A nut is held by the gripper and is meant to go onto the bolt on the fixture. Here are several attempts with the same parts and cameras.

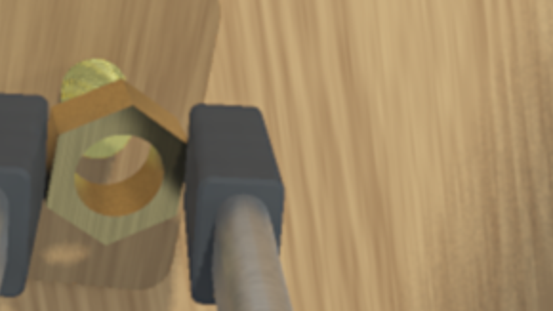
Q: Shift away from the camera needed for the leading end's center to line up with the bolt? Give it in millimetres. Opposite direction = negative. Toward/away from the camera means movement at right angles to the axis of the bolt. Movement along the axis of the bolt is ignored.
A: 4.0

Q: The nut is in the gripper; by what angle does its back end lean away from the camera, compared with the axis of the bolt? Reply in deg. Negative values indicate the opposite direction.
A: 4
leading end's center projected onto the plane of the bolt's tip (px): [101, 99]

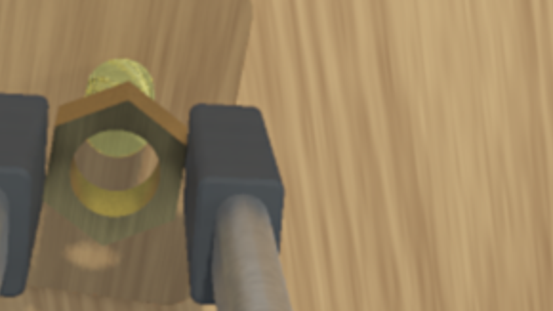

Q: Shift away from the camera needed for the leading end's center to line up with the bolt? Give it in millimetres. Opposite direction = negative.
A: 0.0

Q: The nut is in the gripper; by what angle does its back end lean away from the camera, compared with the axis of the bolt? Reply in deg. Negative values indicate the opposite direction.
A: 0
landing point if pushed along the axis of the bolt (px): [118, 123]

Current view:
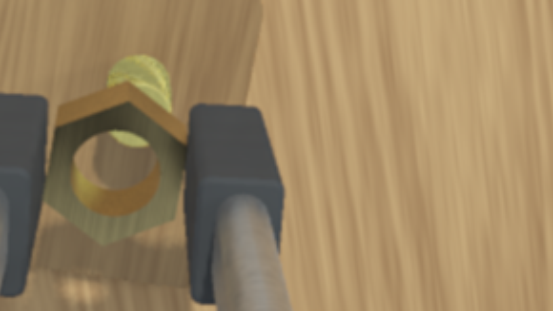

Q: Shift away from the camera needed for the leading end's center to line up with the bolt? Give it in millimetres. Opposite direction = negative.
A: 2.5

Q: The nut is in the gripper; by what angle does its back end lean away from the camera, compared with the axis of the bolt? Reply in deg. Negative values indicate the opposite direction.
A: 1
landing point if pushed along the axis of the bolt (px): [119, 98]

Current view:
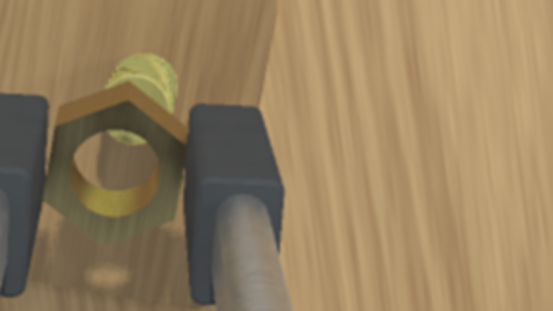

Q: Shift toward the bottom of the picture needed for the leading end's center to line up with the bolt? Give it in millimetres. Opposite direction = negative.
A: -2.6

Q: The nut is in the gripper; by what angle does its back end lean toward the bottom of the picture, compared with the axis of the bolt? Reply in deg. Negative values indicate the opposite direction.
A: 4
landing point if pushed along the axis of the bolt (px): [125, 128]

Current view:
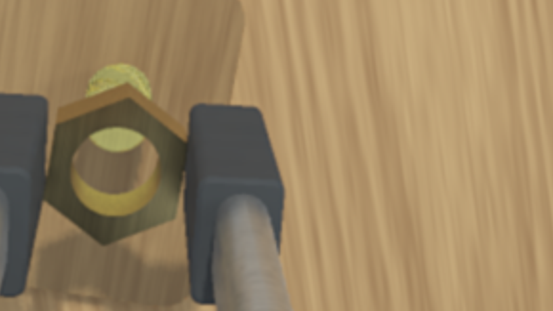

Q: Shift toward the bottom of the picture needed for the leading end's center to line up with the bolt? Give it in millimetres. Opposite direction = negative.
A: 0.3

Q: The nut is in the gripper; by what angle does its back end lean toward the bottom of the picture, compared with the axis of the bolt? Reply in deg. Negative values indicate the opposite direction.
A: 1
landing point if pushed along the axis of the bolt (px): [117, 116]
